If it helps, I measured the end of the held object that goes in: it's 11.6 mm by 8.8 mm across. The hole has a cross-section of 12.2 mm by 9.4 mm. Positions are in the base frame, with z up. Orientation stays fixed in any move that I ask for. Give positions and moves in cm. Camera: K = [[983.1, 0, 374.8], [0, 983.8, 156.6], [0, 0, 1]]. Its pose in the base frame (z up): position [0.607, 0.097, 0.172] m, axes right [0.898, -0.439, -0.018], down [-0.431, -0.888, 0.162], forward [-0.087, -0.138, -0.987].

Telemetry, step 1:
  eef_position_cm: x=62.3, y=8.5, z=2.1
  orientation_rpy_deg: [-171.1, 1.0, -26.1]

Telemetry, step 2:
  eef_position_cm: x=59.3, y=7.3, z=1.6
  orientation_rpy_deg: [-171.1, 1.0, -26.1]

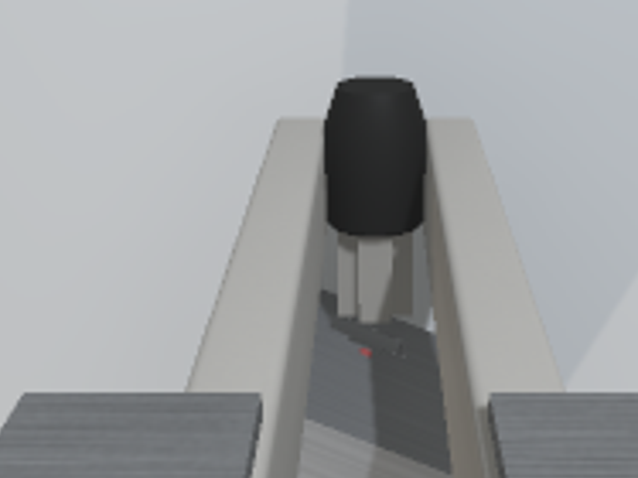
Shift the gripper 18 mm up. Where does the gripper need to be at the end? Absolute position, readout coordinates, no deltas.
x=59.3, y=7.3, z=3.4
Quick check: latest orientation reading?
[-171.1, 1.0, -26.1]
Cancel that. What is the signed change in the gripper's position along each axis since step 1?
x=-3.0, y=-1.2, z=-0.5
